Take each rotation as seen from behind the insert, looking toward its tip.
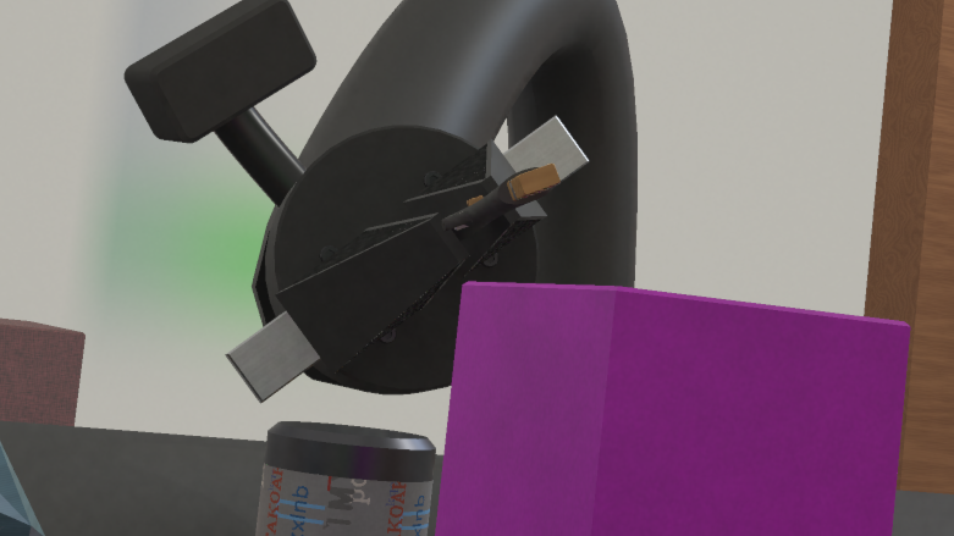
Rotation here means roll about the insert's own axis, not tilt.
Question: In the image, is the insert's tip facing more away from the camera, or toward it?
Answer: Toward
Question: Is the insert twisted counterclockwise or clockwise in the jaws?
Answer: Counterclockwise
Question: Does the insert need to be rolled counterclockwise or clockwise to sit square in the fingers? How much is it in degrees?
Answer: Clockwise, 16°
